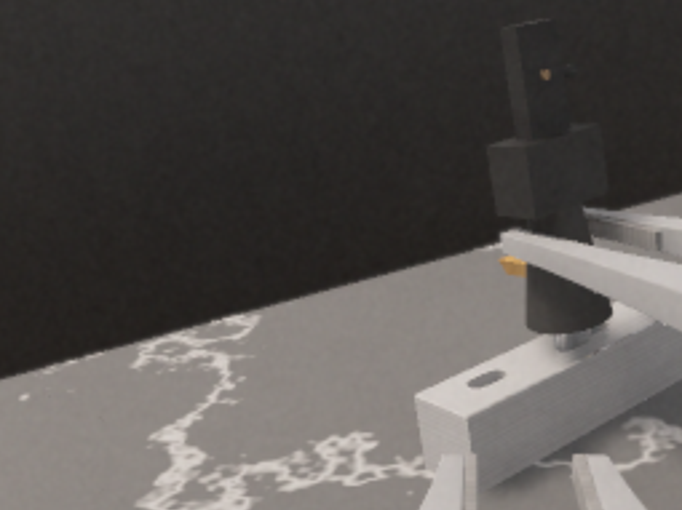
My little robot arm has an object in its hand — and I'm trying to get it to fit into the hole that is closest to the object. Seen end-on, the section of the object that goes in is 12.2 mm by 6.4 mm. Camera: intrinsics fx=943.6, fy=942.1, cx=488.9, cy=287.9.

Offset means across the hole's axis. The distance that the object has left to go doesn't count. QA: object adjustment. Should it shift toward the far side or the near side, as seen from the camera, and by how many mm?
Far side, 11 mm

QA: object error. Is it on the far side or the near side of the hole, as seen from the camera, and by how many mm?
Near side, 11 mm

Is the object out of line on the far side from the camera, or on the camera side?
On the camera side, 11 mm.

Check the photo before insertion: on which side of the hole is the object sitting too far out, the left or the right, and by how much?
The left, 6 mm

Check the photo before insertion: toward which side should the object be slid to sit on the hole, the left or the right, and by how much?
The right, 6 mm

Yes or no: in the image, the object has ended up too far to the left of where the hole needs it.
Yes

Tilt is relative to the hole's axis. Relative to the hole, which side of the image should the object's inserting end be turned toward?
Left
